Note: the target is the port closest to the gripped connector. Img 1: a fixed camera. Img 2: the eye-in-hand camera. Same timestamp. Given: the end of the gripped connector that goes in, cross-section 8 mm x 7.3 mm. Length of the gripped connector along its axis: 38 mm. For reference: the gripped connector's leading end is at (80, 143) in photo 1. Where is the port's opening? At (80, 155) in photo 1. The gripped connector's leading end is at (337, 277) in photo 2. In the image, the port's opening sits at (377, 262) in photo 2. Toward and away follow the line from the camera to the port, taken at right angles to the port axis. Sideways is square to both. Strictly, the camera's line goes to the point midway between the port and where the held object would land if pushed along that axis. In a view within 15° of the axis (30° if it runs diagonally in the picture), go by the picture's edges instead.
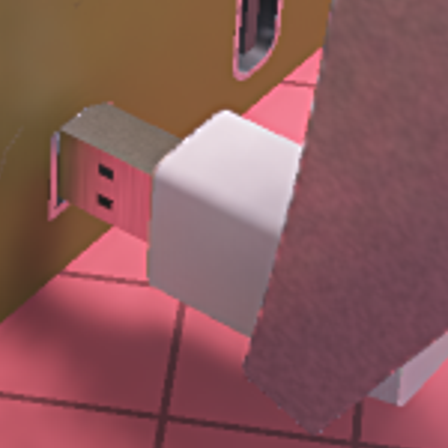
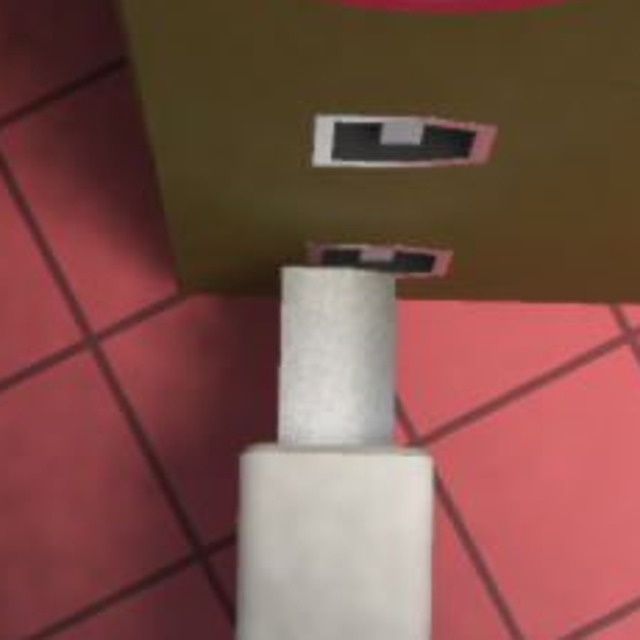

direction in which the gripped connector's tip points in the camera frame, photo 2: [0.02, -0.99, 0.11]
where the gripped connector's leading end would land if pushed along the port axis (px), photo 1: (63, 135)
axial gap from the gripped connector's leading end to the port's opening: 2.0 mm
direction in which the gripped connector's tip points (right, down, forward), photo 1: [-0.77, -0.32, 0.55]
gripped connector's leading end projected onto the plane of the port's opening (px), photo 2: (338, 247)
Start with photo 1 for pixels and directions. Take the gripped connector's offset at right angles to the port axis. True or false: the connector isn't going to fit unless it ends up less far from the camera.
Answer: False
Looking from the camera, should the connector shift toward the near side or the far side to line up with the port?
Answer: Far side
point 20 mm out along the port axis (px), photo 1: (253, 242)
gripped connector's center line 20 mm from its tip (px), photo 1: (256, 232)
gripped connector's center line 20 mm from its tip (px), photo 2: (331, 581)
